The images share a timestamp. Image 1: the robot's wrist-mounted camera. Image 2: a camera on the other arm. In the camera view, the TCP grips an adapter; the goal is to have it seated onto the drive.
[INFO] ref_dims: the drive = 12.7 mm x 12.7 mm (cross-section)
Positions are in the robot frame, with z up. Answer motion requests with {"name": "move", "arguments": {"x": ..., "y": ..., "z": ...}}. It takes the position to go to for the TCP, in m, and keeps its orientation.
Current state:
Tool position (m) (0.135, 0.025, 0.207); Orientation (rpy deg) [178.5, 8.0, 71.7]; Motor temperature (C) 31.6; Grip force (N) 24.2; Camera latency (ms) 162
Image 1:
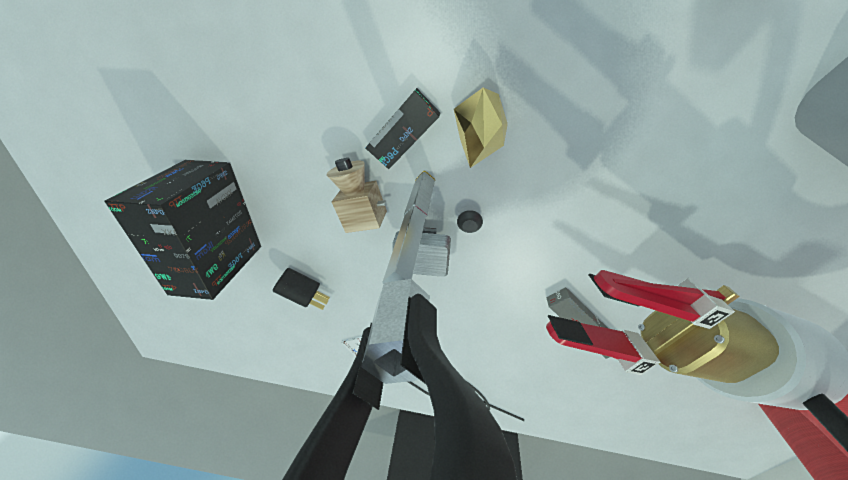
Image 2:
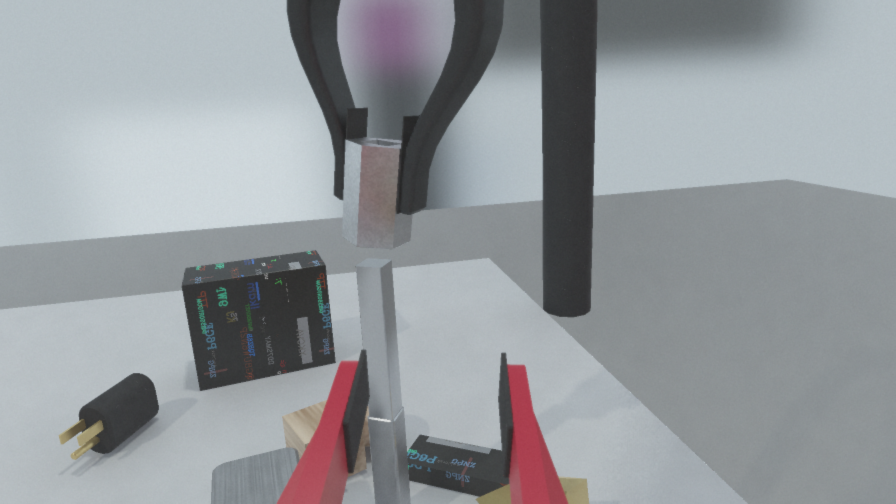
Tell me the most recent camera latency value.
162 ms
